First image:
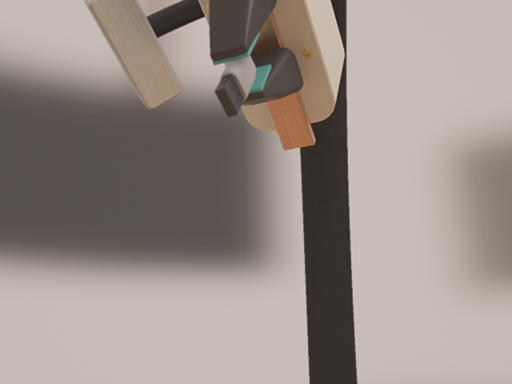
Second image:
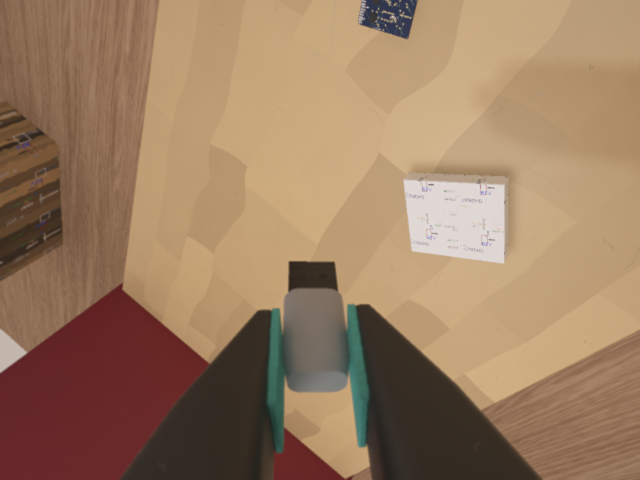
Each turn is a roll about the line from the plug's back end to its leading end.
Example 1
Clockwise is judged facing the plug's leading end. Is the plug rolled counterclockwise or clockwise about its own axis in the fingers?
counterclockwise
